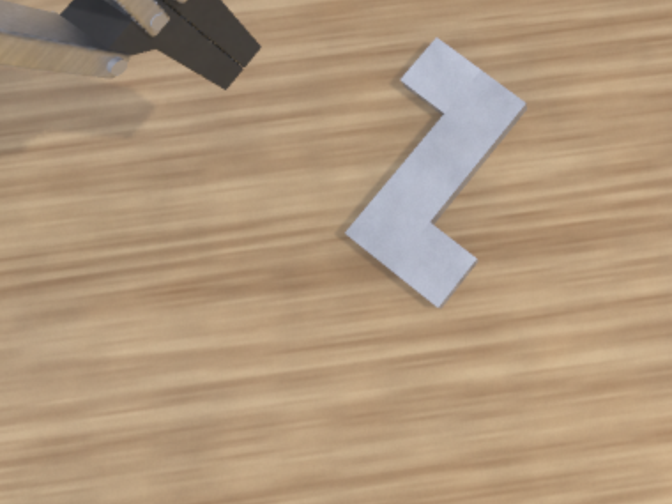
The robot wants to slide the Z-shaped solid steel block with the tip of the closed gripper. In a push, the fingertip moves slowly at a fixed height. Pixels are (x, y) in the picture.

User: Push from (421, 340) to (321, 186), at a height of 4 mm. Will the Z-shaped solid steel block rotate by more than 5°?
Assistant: Yes.
